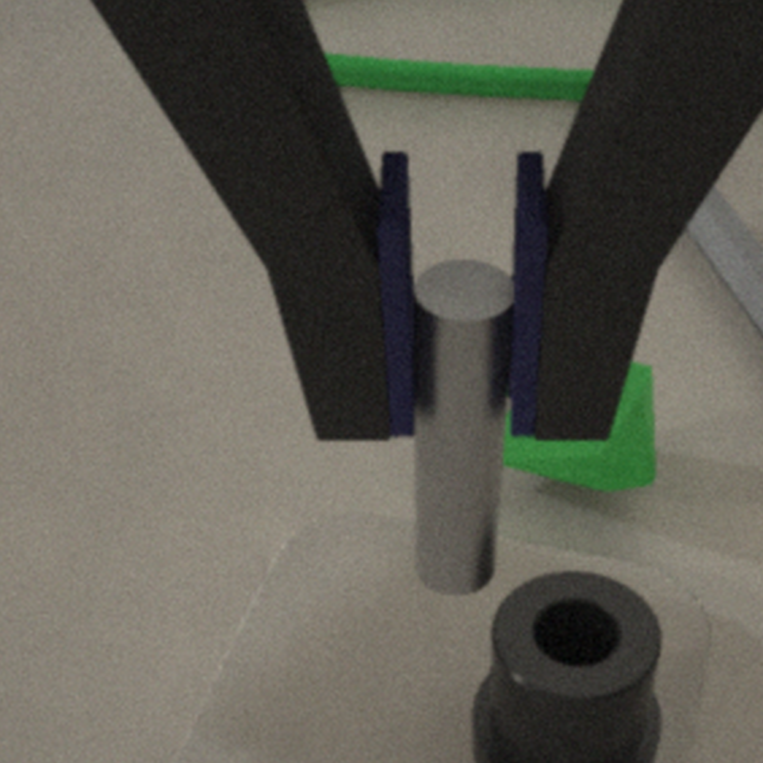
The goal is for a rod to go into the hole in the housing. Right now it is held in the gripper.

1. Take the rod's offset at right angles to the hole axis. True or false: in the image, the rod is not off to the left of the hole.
False
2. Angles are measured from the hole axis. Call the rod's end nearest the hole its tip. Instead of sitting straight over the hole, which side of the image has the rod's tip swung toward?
Left
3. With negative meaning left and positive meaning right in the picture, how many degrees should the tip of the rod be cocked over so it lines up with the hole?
1.7°
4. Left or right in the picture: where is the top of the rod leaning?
Right
